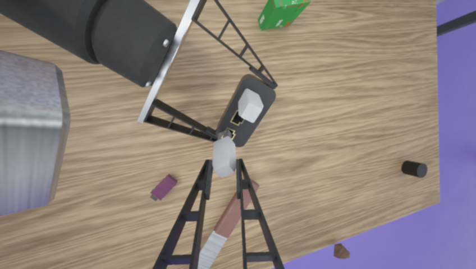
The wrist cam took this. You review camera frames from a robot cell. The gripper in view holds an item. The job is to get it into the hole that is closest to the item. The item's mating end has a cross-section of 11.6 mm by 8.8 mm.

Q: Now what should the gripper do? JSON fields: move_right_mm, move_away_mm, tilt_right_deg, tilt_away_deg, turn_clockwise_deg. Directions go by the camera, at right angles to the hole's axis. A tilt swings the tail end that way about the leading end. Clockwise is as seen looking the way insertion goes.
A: {"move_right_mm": 3.4, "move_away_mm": 2.3, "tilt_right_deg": -4, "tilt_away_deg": -8, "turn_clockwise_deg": -35}
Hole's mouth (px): (228, 134)
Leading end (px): (224, 133)
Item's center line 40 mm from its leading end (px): (224, 164)
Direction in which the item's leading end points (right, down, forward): [-0.06, -0.64, 0.77]
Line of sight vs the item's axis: 39°
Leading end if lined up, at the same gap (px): (227, 135)
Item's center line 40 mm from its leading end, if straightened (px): (221, 159)
